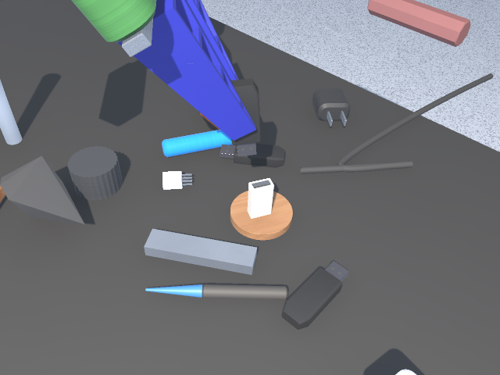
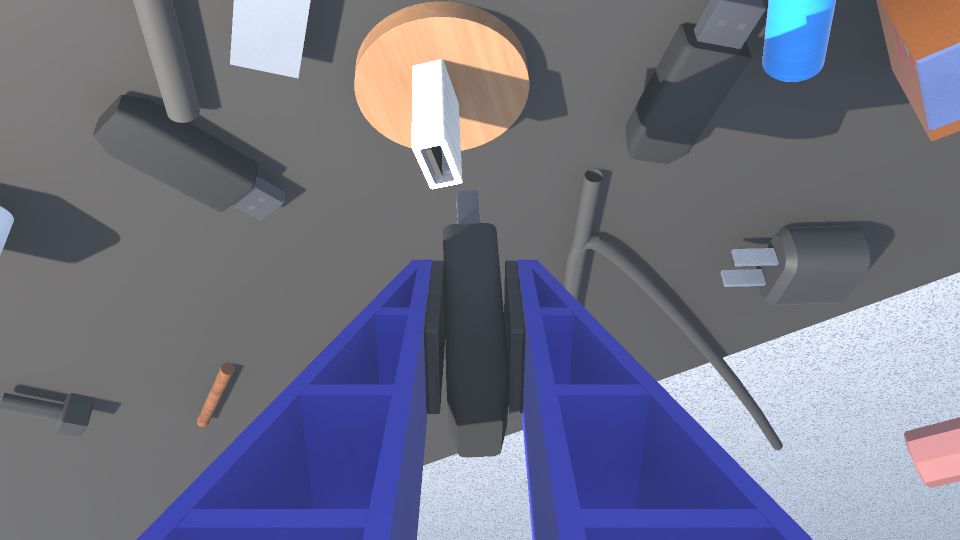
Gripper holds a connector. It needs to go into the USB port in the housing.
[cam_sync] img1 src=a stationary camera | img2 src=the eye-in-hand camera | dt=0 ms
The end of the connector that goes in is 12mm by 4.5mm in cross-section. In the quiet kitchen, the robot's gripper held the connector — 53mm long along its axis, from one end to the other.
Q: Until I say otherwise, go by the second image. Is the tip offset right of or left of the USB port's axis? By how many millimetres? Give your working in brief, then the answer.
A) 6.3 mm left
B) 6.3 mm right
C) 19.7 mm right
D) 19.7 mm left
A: Tip at (467, 210), USB port at (437, 165)
Gap along the axis ≈ 22.3 mm
Pushed straight in, it lands at (463, 134)
Its miss has a component of 27.0 px right
Scale that way ≈ 4.31 px/mm
Offset = 27.0 / 4.31 = 6.3 mm
So: B

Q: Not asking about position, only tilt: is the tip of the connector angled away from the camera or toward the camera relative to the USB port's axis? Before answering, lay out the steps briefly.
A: Tip at (467, 210)
50 mm back along its center line: (478, 424)
If it were straight, that would be at (479, 436)
The difference has a component of 10.8 px toward the camera
At about 2.34 px/mm, that's 10.8 / 2.34 = 4.6 mm
Its back end leans asin(4.6 / 50) = 5° that way, so its tip points away from the camera
So: away

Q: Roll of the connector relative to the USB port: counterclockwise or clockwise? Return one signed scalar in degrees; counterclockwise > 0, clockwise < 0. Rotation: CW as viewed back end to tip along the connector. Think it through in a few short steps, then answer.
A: Across its tip, its midline runs from (456, 211) to (478, 210)
Matched to the USB port, that would run from (457, 212) to (477, 208)
So it's rolled about 14° clockwise
So: -14

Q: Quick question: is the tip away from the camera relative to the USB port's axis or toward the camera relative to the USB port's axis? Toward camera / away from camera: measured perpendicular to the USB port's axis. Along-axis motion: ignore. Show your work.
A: The second image: tip at (467, 210), USB port at (437, 165)
The first image: tip at (247, 153), USB port at (261, 184)
Let g be the gap along the axis, d the offset away from the second image's camera, and s the offset to the right in the second image
s ≈ 6.2 mm
In the second image it looks 9.5 mm out along the axis: 0.73 g + 0.68 d - 0.02 s = 9.5
In the first image it looks -10.8 mm across the axis (right is positive): 0.98 d - 0.18 s = -10.8
Solving: g = 22.4 mm, d = -9.9 mm
So: toward

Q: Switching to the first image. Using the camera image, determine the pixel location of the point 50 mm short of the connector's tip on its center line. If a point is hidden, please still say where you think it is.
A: (242, 86)

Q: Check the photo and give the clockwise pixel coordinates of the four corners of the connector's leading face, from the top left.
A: (237, 152), (255, 150), (256, 154), (238, 156)

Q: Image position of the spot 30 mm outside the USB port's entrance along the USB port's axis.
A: (263, 149)

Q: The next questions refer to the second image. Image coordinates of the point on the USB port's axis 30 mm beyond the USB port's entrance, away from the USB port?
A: (440, 268)

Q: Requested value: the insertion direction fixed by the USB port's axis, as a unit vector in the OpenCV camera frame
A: [-0.04, -0.82, 0.57]

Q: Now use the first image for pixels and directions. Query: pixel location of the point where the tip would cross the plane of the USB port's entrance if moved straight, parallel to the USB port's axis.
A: (245, 178)
